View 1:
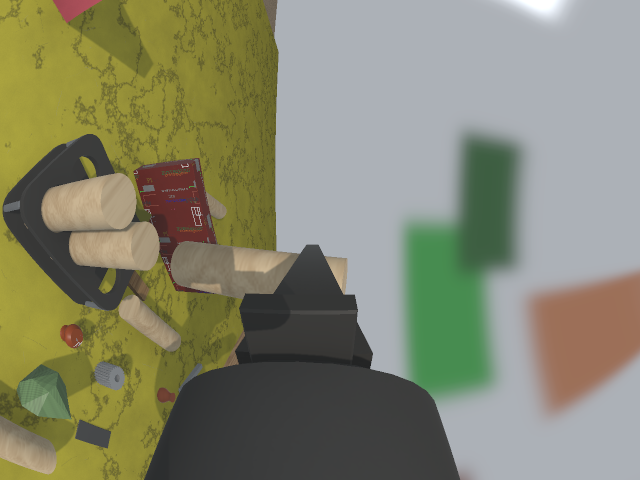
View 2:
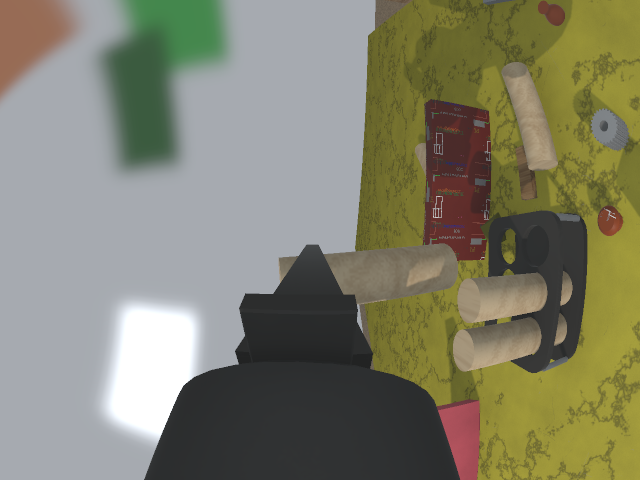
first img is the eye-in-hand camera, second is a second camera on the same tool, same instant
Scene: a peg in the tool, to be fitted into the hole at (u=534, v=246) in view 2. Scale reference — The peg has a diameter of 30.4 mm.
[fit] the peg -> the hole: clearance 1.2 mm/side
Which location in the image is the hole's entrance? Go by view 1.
(108,274)
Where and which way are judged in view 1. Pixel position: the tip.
(185,263)
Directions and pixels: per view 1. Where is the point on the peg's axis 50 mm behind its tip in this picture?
(250,274)
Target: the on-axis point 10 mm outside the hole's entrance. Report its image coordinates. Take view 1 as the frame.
(116,275)
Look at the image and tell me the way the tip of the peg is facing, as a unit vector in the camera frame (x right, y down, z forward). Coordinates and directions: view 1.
[-0.98, -0.09, 0.18]
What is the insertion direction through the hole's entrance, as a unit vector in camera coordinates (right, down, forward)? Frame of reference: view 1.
[-1.00, 0.00, 0.00]
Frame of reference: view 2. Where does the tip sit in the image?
(443,266)
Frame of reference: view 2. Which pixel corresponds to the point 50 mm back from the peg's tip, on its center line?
(375,275)
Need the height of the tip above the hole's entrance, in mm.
84 mm
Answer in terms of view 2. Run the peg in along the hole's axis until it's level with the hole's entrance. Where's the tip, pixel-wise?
(529,262)
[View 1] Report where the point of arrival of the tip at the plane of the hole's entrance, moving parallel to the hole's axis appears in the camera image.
(103,259)
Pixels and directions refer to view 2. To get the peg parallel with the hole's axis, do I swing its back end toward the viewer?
no
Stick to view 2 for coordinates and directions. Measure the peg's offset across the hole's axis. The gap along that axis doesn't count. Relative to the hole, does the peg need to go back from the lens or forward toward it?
Forward toward the lens, 6 mm.
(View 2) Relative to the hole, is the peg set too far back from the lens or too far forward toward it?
Too far back from the lens, 6 mm.
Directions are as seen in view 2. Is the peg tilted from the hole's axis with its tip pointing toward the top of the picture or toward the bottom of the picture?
up
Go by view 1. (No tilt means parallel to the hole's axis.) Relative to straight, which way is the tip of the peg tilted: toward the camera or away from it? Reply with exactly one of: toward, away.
away
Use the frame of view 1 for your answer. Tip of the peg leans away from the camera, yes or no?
Yes
